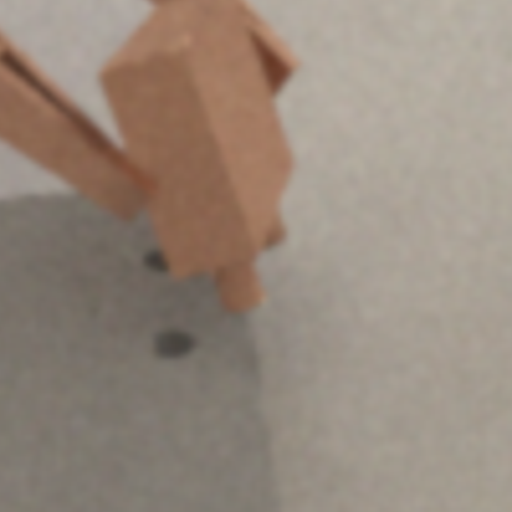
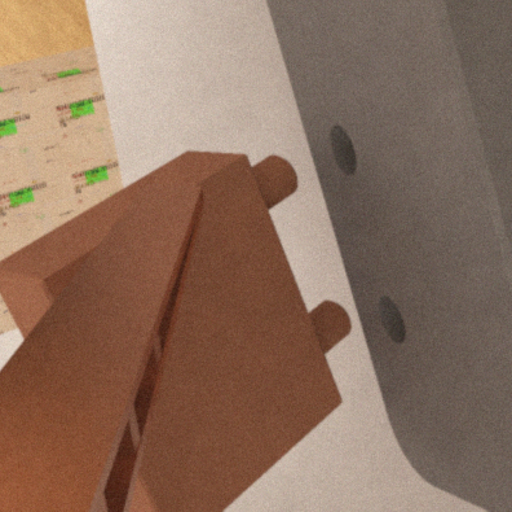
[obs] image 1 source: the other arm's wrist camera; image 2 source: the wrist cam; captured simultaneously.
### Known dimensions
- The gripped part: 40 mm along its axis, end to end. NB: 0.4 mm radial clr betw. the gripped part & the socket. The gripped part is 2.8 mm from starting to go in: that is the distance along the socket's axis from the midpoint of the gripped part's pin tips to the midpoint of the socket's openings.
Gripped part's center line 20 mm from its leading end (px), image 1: (214, 150)
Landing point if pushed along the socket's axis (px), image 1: (259, 289)
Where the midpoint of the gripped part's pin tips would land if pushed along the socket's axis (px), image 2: (329, 240)
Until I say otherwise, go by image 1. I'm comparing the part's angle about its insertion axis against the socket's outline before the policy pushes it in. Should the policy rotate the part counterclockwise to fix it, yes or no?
Yes.
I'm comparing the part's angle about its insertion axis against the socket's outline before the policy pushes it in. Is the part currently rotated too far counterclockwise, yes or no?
No.
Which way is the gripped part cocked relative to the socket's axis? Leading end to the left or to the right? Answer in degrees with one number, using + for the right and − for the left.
15
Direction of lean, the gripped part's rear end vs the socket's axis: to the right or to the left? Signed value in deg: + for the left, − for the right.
15
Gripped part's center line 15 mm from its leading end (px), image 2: (236, 302)
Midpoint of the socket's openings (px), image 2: (367, 236)
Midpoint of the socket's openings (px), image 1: (168, 299)
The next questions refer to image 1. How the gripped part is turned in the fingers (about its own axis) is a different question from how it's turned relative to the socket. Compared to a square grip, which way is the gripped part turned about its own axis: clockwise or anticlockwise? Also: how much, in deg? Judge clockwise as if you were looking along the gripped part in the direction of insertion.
21° anticlockwise
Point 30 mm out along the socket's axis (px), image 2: (153, 314)
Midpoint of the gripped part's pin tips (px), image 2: (312, 246)
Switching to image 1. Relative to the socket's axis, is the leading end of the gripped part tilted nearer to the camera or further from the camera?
Nearer
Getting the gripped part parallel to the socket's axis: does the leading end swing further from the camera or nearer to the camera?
Further
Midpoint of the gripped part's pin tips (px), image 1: (258, 273)
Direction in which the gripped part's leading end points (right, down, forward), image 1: [0.34, 0.91, 0.26]
